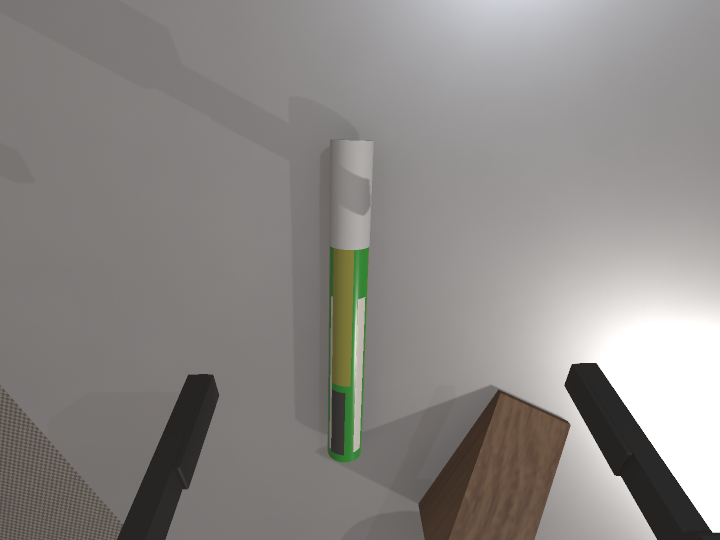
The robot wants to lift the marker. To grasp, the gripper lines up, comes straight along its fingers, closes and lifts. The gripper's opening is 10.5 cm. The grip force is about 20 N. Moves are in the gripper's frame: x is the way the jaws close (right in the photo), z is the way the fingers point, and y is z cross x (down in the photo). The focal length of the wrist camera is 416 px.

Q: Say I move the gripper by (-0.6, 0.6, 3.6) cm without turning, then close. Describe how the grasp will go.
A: The fingers miss it, and close on air.

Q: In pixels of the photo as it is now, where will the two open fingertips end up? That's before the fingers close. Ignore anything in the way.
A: (230, 322) and (507, 314)

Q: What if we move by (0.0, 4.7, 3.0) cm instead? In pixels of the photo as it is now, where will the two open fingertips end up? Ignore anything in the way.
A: (258, 405) and (507, 398)

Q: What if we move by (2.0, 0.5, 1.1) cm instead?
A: (291, 365) and (610, 356)

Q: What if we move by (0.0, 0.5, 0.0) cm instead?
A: (219, 395) and (563, 385)
